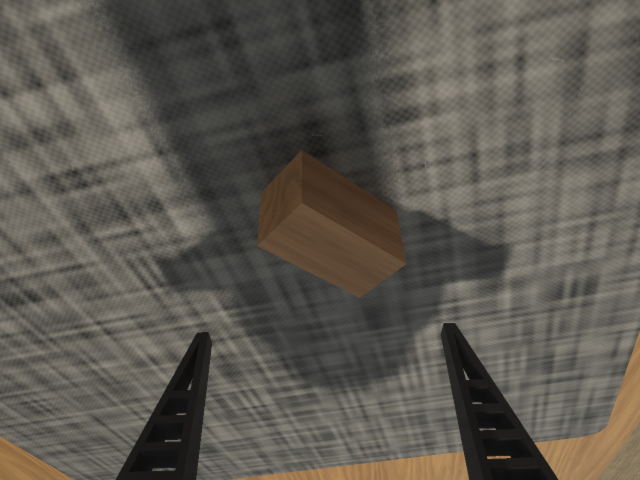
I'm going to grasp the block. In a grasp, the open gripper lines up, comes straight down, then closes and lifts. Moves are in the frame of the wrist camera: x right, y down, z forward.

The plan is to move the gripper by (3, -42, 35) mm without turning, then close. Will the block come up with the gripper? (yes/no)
no

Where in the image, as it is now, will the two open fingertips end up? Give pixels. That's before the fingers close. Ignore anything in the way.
(242, 191) and (426, 184)

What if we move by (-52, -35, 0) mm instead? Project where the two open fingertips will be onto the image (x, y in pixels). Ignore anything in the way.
(13, 204) and (244, 195)

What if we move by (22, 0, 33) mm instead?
(298, 318) and (484, 311)

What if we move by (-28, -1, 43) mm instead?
(157, 310) and (333, 303)

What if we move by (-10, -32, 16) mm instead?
(187, 217) and (394, 209)

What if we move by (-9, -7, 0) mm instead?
(174, 309) and (406, 300)

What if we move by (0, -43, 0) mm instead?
(210, 173) and (442, 164)

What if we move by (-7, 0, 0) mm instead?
(182, 337) and (413, 329)

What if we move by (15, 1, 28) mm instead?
(276, 325) and (469, 317)
